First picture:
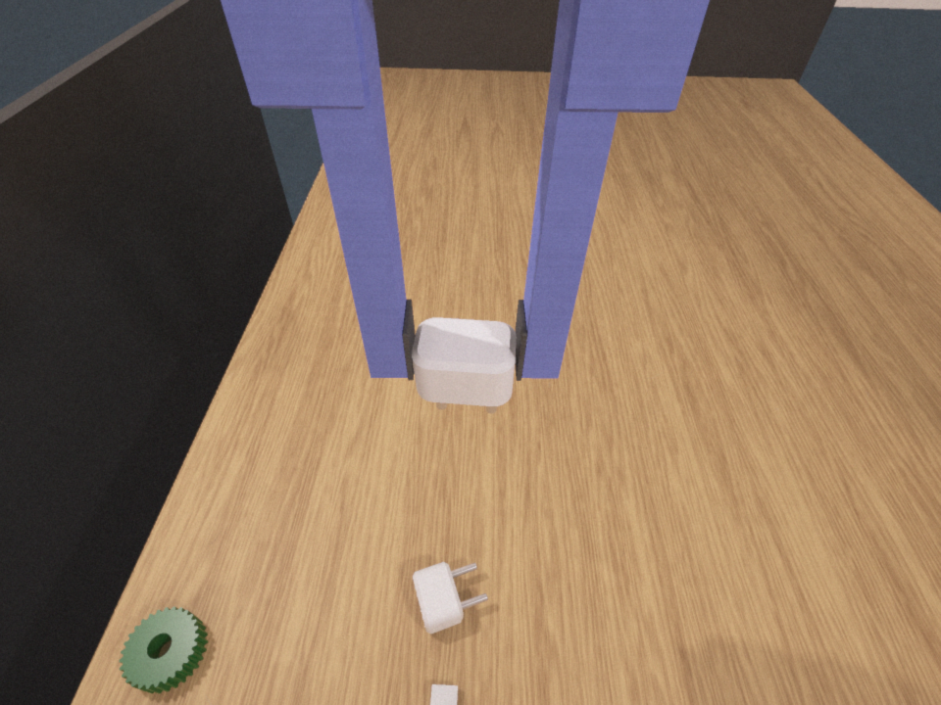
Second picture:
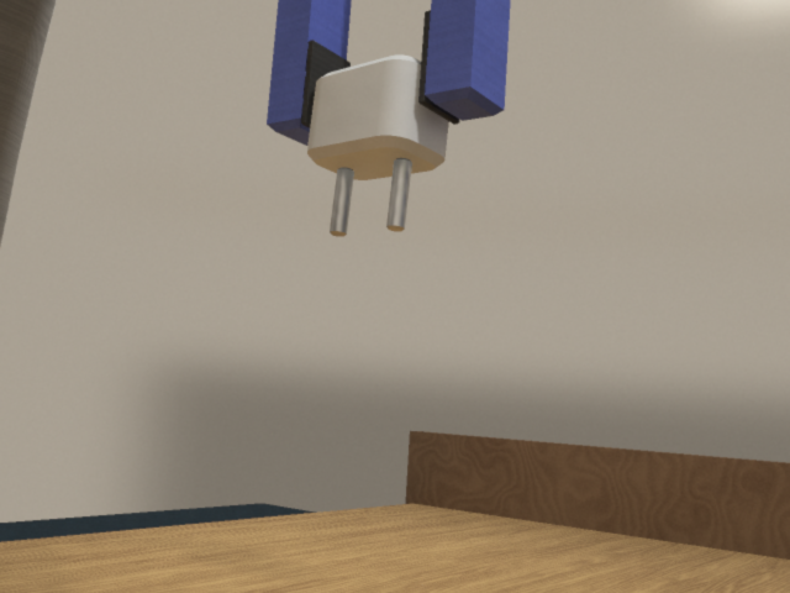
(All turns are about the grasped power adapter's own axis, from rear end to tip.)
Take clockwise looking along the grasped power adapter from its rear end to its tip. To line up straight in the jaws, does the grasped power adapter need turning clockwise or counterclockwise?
Counterclockwise

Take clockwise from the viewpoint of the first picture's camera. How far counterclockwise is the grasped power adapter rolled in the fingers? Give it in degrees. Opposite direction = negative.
-6

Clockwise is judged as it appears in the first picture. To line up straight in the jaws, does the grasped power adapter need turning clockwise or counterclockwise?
Counterclockwise
